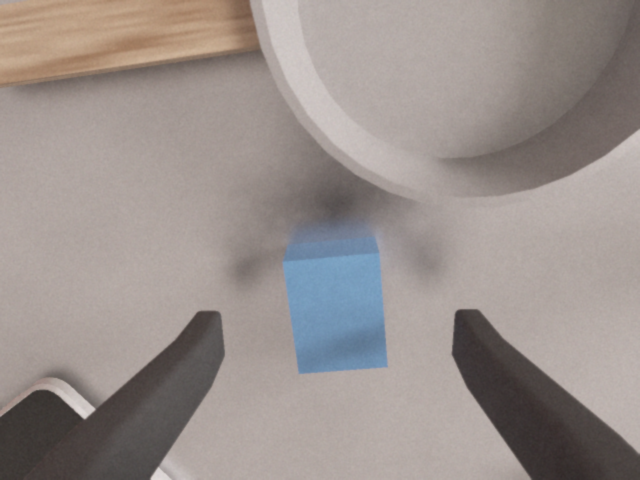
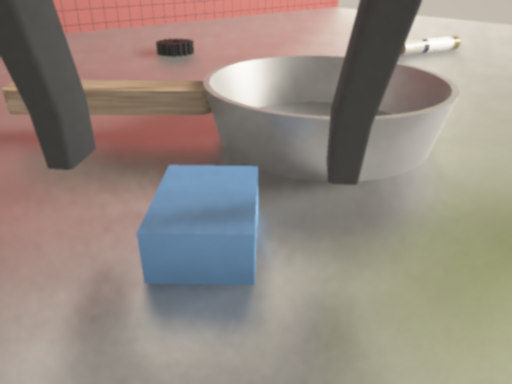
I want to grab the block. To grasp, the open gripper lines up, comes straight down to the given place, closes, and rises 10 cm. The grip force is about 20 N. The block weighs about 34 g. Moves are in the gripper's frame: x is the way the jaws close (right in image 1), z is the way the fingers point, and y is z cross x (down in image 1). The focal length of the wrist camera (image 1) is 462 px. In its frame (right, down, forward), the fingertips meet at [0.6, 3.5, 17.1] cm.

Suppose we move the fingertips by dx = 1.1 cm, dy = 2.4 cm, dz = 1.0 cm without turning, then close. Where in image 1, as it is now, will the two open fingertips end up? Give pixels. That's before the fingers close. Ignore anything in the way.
[260, 374] and [470, 373]

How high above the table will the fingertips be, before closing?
2.3 cm

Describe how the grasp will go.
The fingers miss it, and close on air.

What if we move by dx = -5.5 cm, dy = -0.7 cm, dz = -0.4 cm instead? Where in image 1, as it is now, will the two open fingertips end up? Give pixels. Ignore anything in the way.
[68, 325] and [302, 323]

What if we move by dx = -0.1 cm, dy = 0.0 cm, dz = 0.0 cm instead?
[220, 335] and [450, 334]

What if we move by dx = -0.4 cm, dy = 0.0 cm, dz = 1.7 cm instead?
[224, 314] and [433, 312]
